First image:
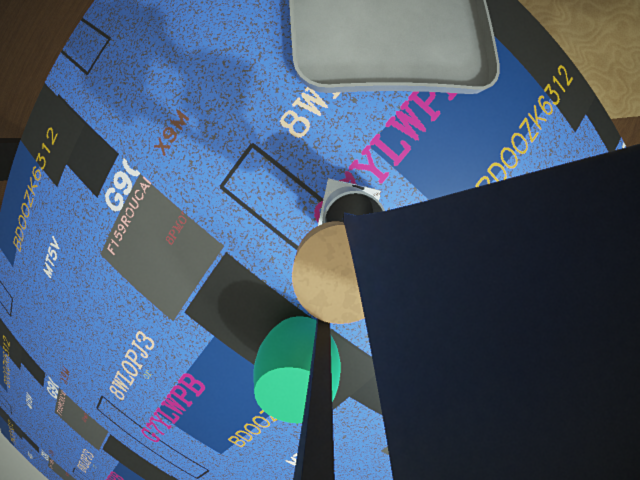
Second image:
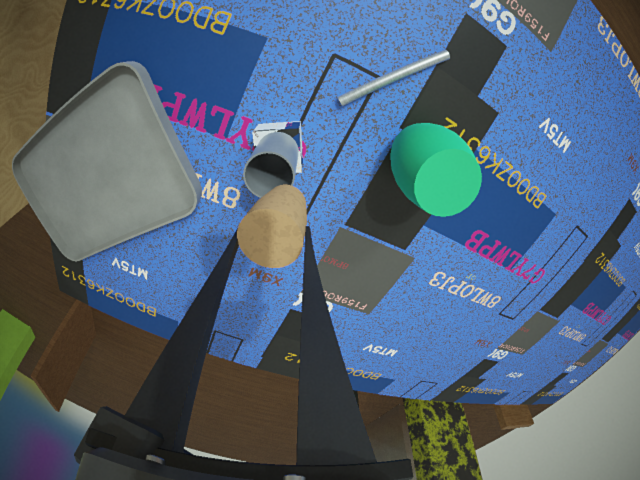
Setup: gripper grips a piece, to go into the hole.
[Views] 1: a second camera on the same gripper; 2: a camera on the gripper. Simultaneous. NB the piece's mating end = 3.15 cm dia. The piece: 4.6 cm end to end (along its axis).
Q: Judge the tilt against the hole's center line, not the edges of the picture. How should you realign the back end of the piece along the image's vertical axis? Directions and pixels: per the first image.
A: Tilt it down
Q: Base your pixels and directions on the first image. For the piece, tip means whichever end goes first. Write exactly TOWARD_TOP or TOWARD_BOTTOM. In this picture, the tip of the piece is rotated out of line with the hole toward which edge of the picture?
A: TOWARD_BOTTOM
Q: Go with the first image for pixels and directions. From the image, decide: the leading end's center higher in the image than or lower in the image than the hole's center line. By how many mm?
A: lower, 9.8 mm
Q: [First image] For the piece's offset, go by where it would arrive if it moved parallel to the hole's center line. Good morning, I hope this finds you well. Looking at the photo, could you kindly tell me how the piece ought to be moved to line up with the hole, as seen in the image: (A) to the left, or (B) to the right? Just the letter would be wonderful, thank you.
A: B
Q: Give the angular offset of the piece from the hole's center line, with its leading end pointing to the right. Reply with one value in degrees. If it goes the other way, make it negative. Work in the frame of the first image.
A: -5.9
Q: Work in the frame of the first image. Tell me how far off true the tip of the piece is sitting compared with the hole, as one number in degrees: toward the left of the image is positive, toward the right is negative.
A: 5.9°
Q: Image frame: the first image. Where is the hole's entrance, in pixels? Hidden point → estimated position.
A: (355, 223)
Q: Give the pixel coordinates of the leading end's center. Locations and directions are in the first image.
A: (329, 250)
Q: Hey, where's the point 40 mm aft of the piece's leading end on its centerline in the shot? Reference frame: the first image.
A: (341, 272)
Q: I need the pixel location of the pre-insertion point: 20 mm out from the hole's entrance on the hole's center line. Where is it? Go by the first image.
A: (358, 231)
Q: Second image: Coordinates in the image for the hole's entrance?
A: (268, 176)
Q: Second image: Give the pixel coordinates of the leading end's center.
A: (286, 203)
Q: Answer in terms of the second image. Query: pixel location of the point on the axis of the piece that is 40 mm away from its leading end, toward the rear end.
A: (271, 234)
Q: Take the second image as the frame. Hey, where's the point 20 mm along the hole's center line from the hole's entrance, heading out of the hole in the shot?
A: (264, 188)
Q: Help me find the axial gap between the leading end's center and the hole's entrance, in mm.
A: 18.7 mm
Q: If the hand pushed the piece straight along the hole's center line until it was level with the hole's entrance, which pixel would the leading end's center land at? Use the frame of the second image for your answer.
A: (288, 190)
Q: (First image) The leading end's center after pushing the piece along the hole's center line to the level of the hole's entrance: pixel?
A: (329, 241)
